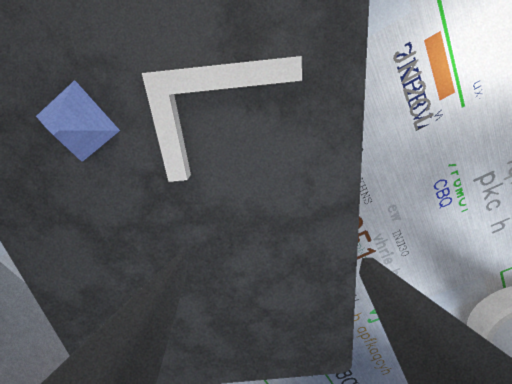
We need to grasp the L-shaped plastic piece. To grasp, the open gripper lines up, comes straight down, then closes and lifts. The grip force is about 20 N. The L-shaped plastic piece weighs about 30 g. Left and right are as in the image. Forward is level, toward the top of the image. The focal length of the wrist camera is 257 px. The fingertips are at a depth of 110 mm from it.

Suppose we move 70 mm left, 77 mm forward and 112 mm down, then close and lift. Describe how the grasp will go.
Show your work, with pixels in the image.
Open fingertips: (112, 73) and (219, 75)
Their height above the table: 4 mm
Way in: a finger hits the L-shaped plastic piece at (217, 81).
Answer: A finger hits the L-shaped plastic piece on the way in.

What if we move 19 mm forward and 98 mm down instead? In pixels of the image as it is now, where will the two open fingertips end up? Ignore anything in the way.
(214, 159) and (313, 160)
